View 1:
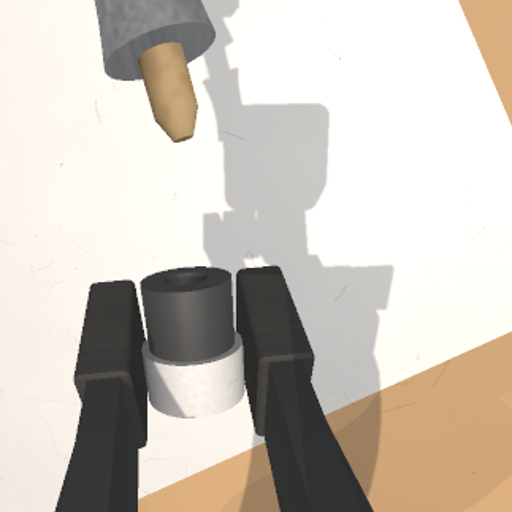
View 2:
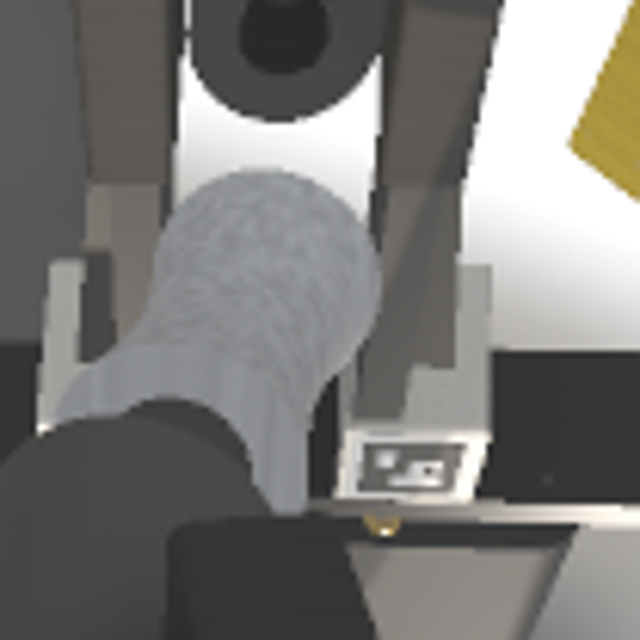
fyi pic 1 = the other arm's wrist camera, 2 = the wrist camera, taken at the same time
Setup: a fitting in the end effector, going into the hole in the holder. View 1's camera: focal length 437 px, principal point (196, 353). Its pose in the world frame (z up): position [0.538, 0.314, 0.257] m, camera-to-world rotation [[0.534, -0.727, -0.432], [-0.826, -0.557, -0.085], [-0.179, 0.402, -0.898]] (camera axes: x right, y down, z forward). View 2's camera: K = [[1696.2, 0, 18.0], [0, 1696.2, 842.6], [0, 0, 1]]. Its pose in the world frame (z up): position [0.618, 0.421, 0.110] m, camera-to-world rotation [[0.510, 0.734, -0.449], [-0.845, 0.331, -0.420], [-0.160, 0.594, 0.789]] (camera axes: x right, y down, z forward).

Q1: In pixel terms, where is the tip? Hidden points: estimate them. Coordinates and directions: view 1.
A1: (183, 139)
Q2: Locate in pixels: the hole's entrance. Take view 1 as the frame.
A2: (185, 278)
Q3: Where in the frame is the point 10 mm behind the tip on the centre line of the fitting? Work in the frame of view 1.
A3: (164, 68)
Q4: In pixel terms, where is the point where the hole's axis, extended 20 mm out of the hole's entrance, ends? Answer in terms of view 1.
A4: (174, 159)
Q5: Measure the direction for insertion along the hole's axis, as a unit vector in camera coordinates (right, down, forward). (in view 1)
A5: [0.08, 0.90, 0.42]
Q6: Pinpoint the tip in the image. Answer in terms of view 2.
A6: (297, 215)
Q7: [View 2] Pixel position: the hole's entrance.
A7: (283, 31)
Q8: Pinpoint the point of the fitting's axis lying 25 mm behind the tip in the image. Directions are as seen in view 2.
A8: (224, 367)
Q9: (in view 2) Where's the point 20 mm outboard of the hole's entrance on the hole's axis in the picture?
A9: (277, 163)
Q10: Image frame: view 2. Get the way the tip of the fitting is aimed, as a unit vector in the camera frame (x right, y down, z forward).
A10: [0.32, -0.67, 0.67]
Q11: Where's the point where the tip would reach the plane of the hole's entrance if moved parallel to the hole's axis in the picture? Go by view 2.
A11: (302, 62)
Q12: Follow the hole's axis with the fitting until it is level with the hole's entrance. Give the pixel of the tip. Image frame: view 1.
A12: (196, 281)
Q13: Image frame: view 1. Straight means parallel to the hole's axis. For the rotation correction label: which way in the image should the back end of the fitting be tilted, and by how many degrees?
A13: Right, 11°
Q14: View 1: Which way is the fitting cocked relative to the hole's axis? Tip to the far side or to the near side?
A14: Near side
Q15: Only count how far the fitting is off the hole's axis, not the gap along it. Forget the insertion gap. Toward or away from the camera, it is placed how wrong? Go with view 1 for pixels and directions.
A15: Too much toward the camera
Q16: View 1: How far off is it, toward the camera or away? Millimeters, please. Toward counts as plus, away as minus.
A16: +2.8 mm
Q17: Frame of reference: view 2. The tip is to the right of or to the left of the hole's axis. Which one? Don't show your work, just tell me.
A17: Right
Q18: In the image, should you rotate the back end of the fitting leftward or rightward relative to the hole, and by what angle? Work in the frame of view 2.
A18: Rightward, 11°
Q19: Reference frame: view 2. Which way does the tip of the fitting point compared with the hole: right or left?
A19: Right
